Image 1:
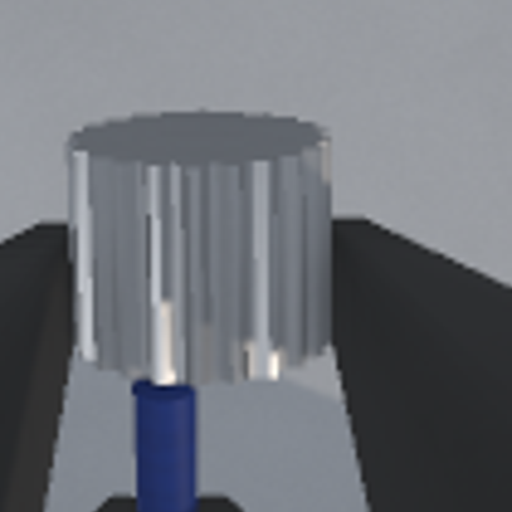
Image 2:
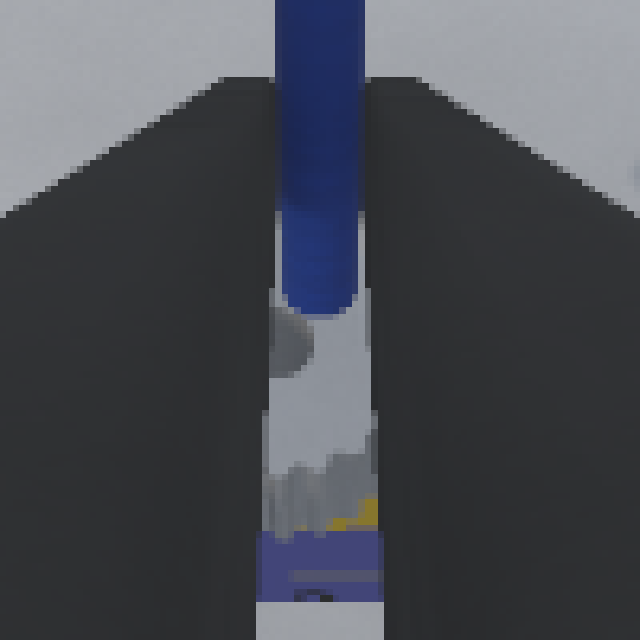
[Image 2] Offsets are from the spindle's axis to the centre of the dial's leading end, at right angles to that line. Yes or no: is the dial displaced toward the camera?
Yes
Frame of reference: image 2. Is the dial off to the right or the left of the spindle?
It's off to the left.
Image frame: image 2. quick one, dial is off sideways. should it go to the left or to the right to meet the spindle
to the right
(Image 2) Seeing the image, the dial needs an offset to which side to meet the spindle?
The right
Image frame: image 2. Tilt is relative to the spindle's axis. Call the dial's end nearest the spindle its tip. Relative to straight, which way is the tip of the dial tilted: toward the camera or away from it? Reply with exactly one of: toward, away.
toward
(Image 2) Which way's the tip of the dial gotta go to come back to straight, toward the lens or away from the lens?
Away
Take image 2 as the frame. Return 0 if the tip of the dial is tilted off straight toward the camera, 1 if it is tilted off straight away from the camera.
0
